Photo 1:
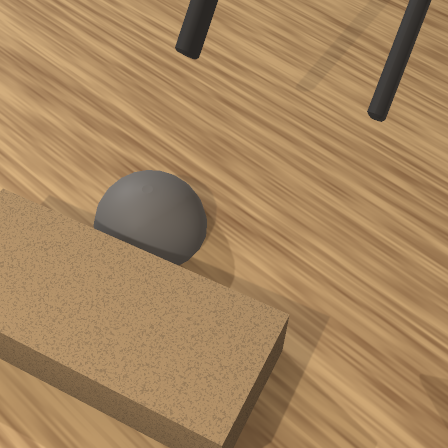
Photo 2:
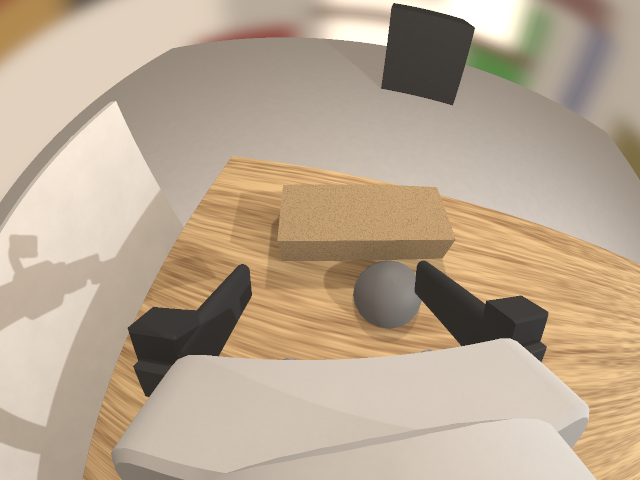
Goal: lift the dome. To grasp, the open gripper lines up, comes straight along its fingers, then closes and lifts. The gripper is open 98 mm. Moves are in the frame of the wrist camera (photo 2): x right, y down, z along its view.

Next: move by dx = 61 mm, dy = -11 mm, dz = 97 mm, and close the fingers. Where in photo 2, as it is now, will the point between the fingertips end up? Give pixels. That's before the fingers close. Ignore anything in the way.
(392, 253)

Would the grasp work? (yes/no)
no
